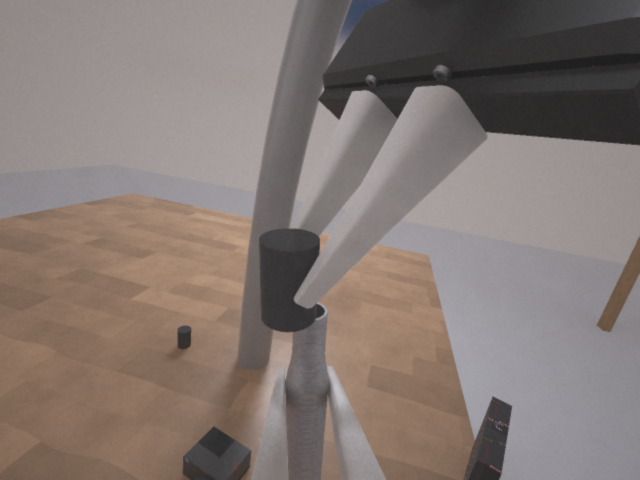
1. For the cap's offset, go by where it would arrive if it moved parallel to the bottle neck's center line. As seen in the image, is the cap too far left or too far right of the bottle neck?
Too far left

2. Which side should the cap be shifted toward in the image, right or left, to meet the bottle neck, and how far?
Right, 7.8 mm

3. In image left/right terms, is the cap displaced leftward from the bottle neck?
Yes

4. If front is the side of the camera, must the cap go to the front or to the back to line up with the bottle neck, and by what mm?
To the back, 3.9 mm.

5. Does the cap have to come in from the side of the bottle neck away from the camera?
No
